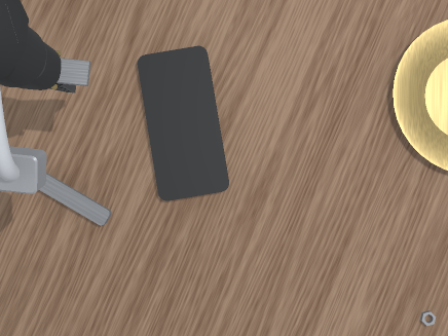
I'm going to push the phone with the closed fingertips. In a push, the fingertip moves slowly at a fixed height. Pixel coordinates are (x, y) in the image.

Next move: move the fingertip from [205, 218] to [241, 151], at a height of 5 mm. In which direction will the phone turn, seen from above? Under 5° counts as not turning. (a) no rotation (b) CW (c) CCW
c
